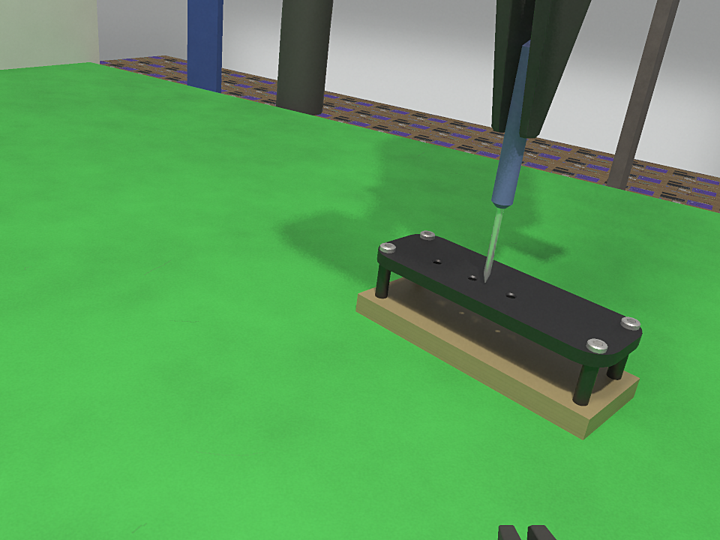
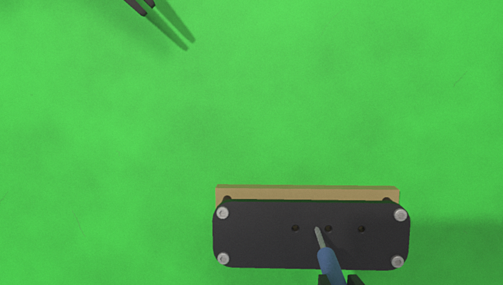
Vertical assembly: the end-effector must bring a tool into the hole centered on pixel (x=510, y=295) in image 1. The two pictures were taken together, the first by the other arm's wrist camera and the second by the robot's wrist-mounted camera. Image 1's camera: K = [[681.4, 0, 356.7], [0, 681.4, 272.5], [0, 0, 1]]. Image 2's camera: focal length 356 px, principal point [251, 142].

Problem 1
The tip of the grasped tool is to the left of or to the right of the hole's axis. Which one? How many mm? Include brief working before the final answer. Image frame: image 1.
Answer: Tip at [485, 282], hole at [510, 295]
Gap along the axis ≈ 1.3 mm
Pushed straight in, it lands at [484, 285]
Its miss has a component of 28.0 px left
Scale that way ≈ 2.91 px/mm
Offset = 28.0 / 2.91 = 9.6 mm
Answer: 9.6 mm left

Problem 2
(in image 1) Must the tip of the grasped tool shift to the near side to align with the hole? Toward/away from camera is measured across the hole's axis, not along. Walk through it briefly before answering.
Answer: Image 1: tip at [485, 282], hole at [510, 295]
Image 2: tip at [316, 226], hole at [295, 228]
Let g be the gap along the axis, d the offset away from image 1's camera, and s the offset to the right in image 1
s ≈ -9.6 mm
In image 1 it looks 2.5 mm out along the axis: 0.91 g + 0.42 d + 0.01 s = 2.5
In image 2 it looks 0.8 mm out along the axis: 0.39 g + 0.88 d + 0.27 s = 0.8
Solving: g = 1.3 mm, d = 3.3 mm
Answer: yes

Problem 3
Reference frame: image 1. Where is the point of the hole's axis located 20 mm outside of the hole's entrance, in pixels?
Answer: [523, 242]

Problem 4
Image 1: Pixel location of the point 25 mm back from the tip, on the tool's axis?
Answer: [498, 216]

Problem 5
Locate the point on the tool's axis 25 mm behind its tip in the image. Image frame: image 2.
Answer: [324, 249]

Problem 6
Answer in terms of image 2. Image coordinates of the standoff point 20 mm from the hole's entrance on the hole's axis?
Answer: [298, 246]

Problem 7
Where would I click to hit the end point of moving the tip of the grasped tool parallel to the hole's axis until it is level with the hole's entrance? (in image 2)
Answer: [315, 225]
